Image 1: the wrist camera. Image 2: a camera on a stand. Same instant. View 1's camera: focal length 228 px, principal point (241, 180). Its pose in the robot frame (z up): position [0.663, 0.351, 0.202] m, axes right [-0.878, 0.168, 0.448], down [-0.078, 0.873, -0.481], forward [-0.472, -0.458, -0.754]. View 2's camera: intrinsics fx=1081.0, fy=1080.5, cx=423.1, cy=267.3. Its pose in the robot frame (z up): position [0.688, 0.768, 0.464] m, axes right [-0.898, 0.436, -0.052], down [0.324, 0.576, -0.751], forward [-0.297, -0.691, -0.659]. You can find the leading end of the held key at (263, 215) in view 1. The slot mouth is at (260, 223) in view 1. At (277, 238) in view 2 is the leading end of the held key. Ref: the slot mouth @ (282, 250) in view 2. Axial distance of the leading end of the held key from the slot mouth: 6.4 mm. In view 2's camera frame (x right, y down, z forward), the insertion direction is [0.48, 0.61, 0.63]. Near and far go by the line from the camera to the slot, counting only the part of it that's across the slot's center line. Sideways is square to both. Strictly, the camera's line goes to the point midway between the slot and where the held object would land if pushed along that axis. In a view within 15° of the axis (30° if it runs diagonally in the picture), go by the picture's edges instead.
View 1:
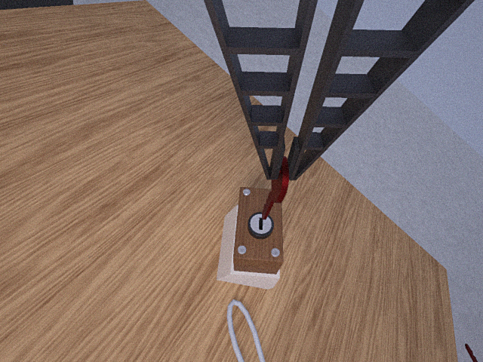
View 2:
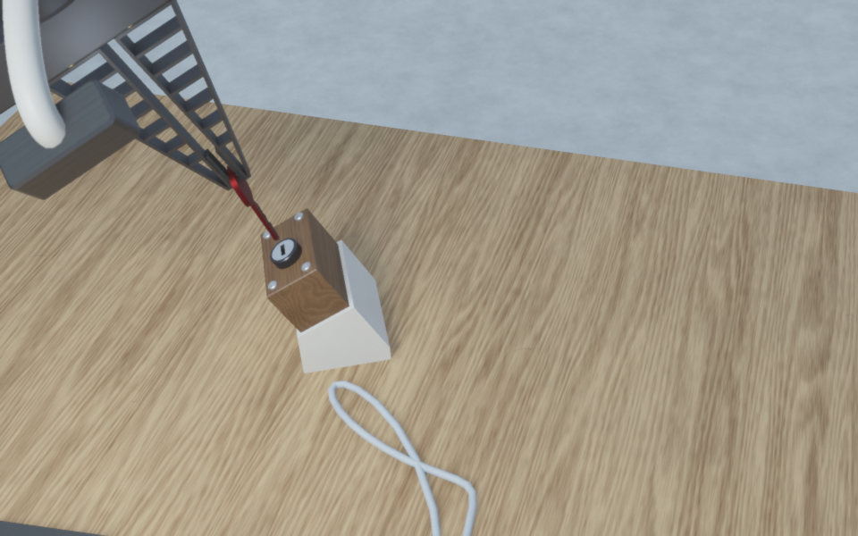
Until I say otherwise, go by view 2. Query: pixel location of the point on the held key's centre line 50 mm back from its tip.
(233, 174)
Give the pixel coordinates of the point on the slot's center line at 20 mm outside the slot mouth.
(262, 227)
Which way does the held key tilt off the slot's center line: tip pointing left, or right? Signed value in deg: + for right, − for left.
-6
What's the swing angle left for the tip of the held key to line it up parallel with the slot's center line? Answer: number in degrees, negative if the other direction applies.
-6
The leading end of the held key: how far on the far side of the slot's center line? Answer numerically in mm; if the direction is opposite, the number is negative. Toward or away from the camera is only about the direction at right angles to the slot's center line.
2
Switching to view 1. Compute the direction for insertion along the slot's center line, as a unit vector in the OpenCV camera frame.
[-0.01, 0.57, 0.82]
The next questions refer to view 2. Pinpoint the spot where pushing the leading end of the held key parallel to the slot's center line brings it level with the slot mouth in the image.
(284, 245)
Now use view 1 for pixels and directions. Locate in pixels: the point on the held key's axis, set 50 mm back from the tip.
(283, 170)
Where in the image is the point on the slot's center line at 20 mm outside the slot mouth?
(263, 210)
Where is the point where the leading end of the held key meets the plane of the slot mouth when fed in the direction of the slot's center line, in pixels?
(262, 220)
